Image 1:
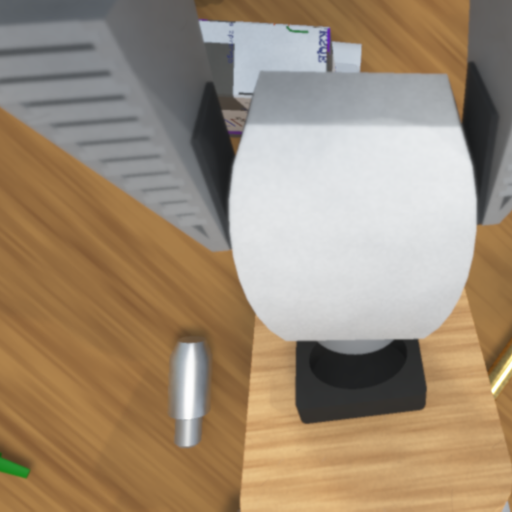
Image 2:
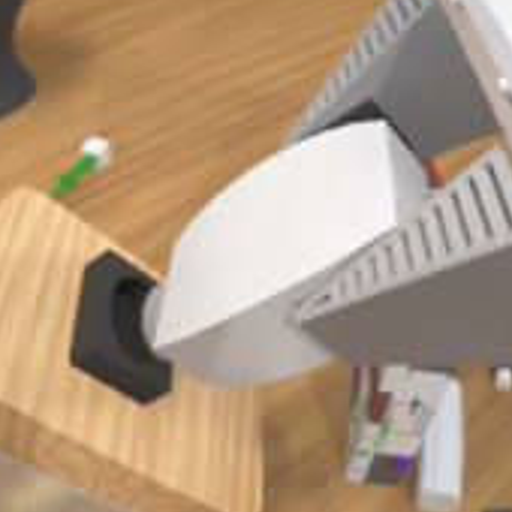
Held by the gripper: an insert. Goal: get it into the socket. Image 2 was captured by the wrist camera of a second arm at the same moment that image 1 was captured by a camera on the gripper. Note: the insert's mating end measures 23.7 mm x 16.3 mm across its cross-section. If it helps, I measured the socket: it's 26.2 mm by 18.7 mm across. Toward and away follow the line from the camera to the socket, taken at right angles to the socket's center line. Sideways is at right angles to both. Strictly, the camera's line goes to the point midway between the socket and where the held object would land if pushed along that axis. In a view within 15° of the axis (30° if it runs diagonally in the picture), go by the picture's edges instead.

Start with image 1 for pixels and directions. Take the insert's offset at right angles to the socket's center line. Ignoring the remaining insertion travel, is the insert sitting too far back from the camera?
Yes.

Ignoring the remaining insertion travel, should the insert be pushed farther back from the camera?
No.

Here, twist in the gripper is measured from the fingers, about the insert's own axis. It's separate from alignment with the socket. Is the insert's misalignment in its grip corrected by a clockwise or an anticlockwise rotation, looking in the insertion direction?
Anticlockwise

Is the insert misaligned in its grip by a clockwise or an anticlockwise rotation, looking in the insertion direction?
Clockwise

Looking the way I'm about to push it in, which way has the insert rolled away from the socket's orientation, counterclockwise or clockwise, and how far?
Clockwise, 4°.

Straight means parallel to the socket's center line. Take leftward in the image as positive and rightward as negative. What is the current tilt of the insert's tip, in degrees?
4°

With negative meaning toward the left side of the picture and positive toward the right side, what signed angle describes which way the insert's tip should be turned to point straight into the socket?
+4°
